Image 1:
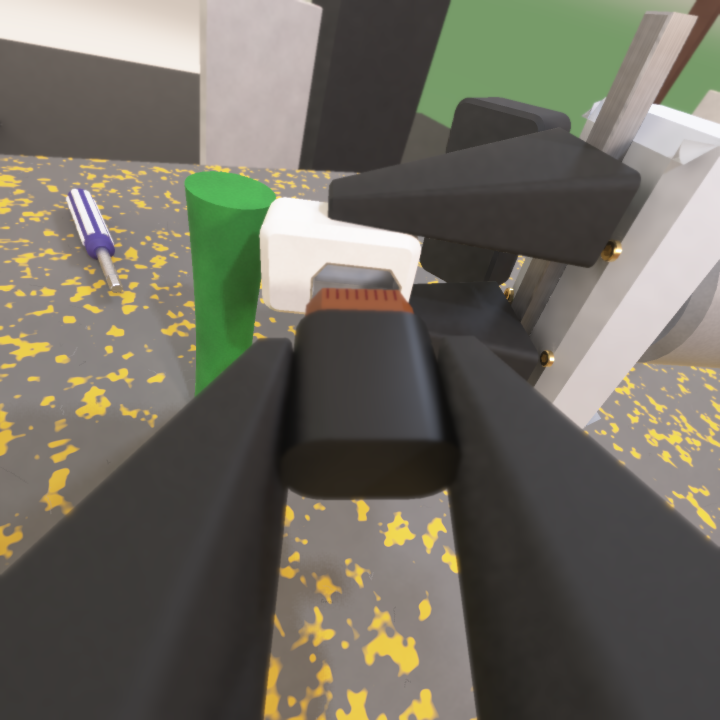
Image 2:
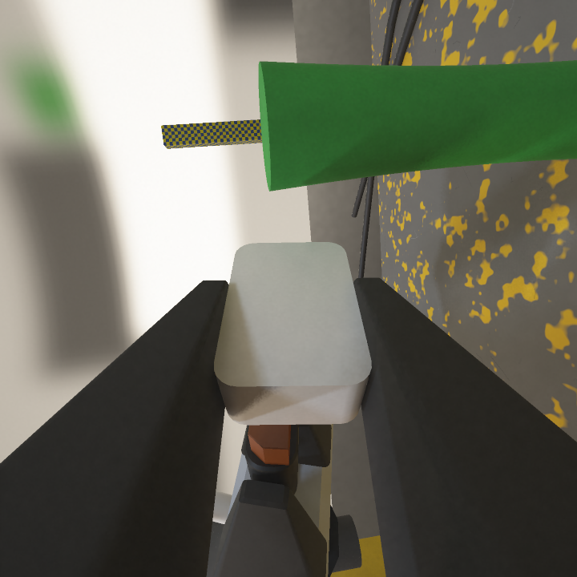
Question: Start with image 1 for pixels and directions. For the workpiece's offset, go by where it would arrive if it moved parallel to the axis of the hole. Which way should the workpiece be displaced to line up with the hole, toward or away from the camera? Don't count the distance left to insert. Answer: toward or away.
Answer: away
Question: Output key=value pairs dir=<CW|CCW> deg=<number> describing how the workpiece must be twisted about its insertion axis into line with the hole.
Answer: dir=CW deg=3.5
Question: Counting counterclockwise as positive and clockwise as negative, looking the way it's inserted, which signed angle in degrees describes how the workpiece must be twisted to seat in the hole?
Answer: -3.5°
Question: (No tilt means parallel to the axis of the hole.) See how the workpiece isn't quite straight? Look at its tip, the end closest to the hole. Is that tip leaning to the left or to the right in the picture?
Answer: Left
